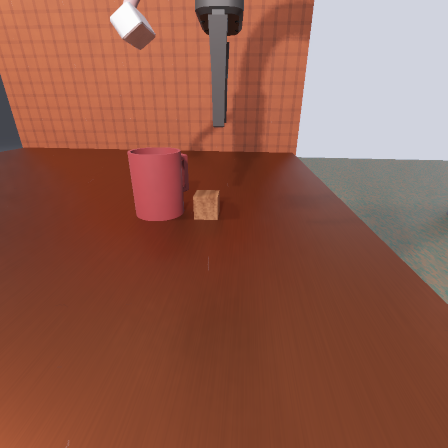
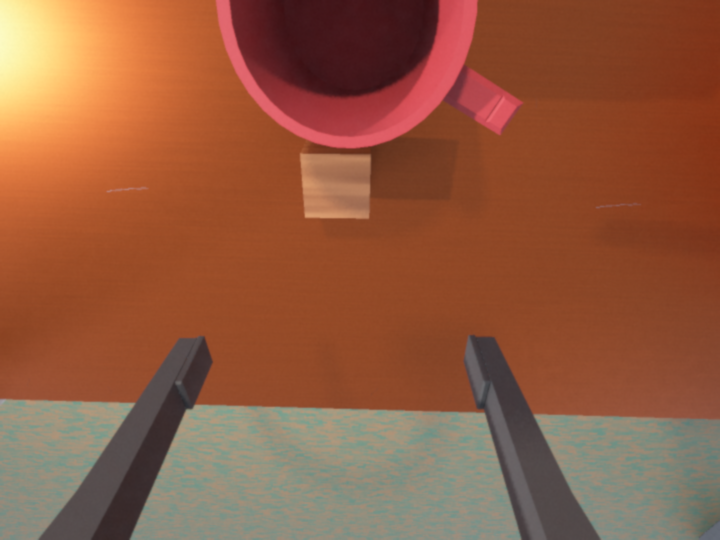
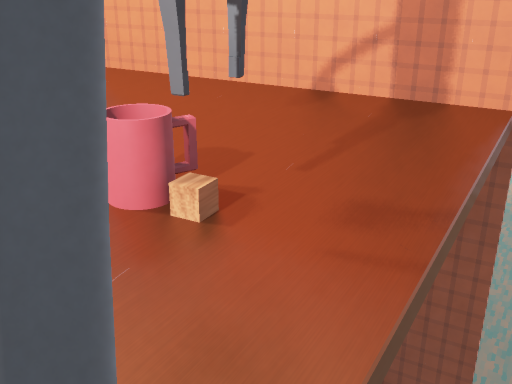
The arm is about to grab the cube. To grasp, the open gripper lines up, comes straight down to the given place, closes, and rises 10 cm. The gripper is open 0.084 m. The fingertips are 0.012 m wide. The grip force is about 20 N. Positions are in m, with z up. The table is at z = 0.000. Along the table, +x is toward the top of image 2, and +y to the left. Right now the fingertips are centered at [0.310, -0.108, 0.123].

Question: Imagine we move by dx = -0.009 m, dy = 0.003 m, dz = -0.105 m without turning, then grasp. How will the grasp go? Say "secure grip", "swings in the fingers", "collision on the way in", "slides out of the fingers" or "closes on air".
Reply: closes on air

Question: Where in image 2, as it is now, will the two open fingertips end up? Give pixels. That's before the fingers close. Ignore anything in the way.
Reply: [270, 224] and [418, 223]
